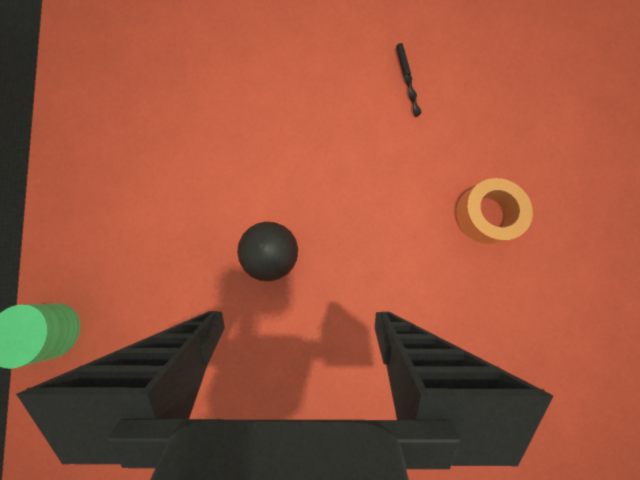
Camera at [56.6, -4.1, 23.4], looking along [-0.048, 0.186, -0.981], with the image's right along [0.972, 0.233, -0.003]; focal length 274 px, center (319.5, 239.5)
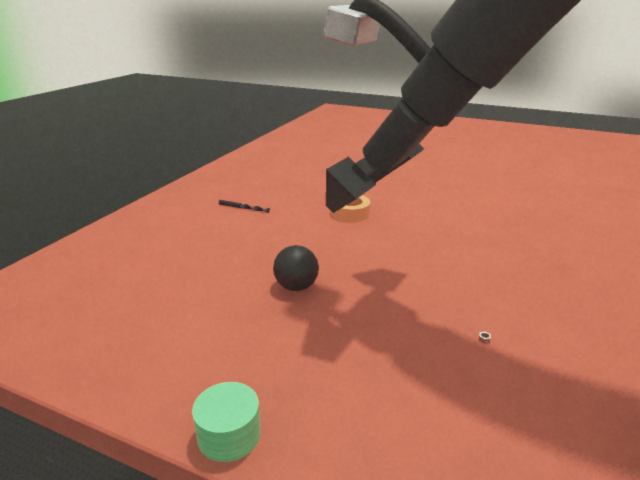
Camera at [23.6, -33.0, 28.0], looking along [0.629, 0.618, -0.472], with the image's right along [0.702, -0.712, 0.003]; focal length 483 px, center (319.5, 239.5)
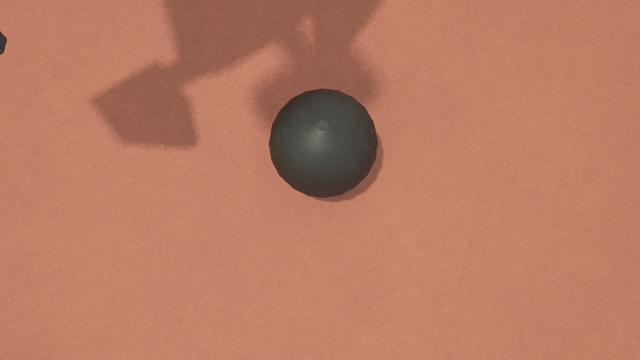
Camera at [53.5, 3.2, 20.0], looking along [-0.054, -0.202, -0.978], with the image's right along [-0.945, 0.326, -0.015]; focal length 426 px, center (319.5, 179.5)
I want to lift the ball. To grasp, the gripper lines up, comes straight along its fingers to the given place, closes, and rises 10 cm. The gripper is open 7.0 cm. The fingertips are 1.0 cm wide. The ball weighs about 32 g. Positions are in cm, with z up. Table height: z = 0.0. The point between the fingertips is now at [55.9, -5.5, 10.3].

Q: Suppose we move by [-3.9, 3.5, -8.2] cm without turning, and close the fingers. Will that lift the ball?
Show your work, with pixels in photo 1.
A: Open fingertips: [225, 252] and [314, 253]
Their height above the table: 2.0 cm
Way in: clear.
The fingers overlap it by 2.5 cm from their tips.
Width at the pads: 4.6 cm
Once gripped, the pads press on it head-on.
Weight: about 32 g
Center of mass: [268, 251]
The pads can hold that.
Answer: Yes

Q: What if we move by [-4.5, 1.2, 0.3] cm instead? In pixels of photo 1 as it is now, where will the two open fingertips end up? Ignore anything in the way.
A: [136, 270] and [286, 271]

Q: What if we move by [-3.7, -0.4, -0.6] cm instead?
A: [154, 308] and [297, 308]
